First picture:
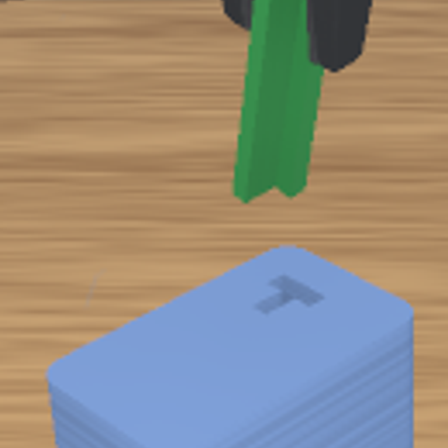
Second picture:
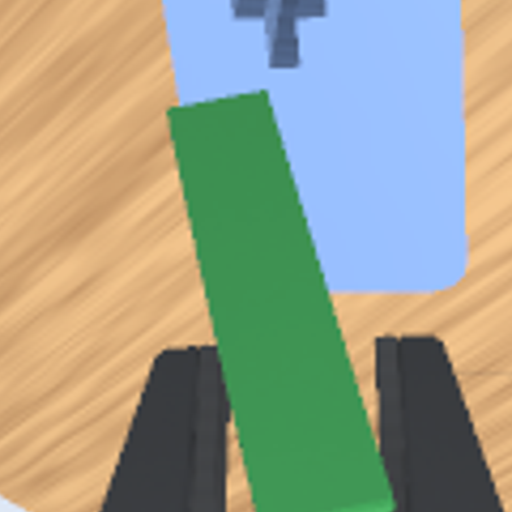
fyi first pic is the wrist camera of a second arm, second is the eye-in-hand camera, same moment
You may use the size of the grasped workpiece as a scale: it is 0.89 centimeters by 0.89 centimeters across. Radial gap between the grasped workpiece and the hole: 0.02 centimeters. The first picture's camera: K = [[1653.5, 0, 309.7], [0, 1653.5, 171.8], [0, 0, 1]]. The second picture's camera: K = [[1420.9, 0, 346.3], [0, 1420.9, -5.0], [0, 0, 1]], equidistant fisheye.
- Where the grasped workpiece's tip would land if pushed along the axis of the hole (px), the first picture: (266, 287)
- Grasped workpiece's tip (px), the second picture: (221, 134)
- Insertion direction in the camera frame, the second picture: [0.05, -0.54, 0.84]
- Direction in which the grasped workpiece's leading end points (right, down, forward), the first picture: [-0.12, 0.73, 0.67]
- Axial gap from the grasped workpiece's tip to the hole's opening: 17 mm
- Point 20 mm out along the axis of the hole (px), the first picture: (276, 177)

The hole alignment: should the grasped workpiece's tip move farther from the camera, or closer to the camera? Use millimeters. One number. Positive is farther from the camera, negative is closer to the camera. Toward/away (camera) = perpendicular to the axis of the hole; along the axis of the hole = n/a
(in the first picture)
-3

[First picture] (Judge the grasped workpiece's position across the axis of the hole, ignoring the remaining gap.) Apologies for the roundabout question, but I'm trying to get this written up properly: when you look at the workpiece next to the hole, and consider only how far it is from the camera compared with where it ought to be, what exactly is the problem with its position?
It's too far from the camera
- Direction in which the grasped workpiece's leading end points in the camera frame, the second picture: [-0.23, -0.56, 0.79]

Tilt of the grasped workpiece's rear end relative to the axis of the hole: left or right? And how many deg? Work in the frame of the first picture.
8 degrees right
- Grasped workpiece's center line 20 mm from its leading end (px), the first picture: (275, 79)
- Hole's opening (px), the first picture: (282, 297)
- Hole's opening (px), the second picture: (280, 29)

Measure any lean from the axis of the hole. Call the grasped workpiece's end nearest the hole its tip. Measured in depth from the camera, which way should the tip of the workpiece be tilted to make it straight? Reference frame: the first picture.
Toward the camera

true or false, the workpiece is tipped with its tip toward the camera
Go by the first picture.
false
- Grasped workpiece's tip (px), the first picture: (261, 187)
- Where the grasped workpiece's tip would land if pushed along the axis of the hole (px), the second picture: (243, 27)
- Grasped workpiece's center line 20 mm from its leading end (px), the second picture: (264, 299)

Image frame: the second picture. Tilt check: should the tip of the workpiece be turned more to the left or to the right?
right
